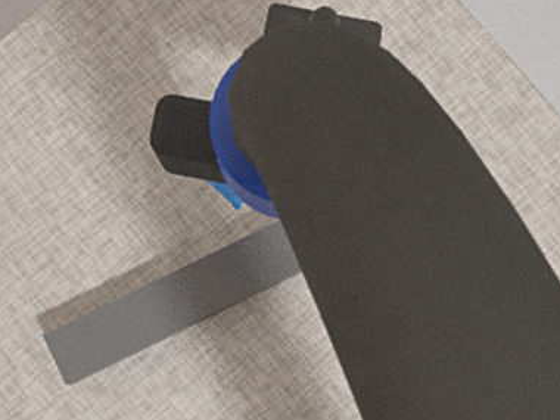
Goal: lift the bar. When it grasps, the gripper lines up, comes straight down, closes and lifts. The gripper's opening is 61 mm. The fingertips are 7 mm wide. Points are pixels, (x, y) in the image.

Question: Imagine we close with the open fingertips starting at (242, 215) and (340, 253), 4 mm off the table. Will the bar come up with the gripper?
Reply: No
